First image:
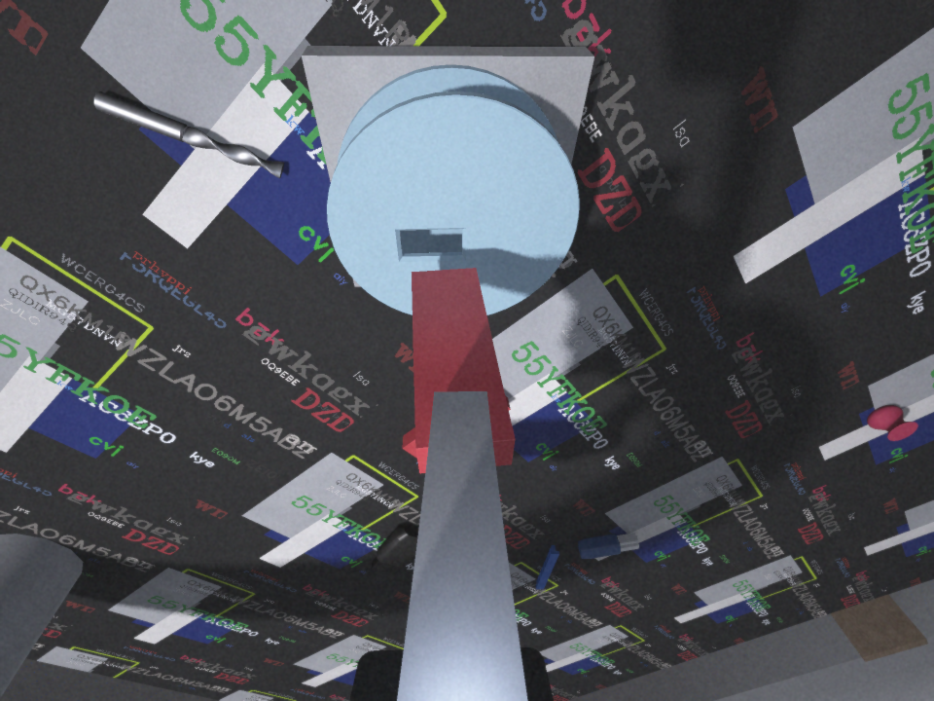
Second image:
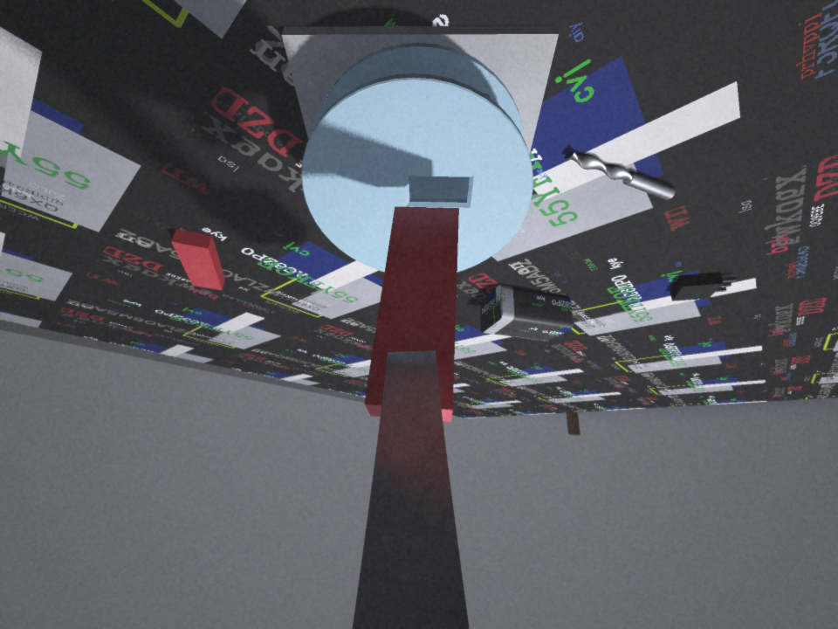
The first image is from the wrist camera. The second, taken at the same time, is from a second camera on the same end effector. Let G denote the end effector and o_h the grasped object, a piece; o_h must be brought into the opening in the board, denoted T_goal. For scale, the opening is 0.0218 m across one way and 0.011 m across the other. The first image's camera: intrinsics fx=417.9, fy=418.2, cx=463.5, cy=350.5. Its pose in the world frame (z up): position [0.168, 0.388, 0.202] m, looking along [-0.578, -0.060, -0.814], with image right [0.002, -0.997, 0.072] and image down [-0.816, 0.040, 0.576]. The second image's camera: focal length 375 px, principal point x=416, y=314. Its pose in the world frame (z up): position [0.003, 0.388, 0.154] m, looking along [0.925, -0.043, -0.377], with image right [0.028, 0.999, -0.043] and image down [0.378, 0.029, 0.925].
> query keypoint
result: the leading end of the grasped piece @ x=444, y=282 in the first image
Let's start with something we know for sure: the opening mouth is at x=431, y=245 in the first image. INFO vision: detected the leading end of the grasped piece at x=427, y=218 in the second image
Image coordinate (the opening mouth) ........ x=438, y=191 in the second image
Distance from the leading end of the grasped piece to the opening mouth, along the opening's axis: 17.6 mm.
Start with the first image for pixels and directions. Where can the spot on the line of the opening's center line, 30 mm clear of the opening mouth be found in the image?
x=433, y=303
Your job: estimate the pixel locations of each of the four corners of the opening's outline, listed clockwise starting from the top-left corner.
x=399, y=232, x=463, y=231, x=462, y=257, x=402, y=259
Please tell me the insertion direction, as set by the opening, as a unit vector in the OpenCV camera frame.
[-0.07, -0.76, 0.65]
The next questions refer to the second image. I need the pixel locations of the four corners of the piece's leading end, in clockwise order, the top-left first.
x=394, y=206, x=459, y=207, x=457, y=229, x=397, y=228
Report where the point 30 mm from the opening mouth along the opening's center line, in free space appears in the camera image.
x=437, y=249
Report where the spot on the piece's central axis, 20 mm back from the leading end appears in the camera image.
x=422, y=265
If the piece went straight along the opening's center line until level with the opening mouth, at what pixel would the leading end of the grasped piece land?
x=428, y=186
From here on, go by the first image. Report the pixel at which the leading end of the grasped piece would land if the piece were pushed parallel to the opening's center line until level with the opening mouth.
x=442, y=250
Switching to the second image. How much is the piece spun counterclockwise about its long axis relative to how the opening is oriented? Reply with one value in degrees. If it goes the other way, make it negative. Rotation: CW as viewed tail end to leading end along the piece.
1
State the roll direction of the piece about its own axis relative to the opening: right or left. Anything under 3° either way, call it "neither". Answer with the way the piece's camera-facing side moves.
neither
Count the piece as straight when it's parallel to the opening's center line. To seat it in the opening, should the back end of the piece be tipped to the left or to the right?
right
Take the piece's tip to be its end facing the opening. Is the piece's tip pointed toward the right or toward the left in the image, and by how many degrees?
Toward the right, 2°
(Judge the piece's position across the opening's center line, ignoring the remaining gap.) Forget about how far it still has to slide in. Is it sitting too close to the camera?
Yes
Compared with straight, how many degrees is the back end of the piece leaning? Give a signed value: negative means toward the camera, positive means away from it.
+5°
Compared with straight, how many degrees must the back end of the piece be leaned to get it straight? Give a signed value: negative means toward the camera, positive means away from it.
-5°
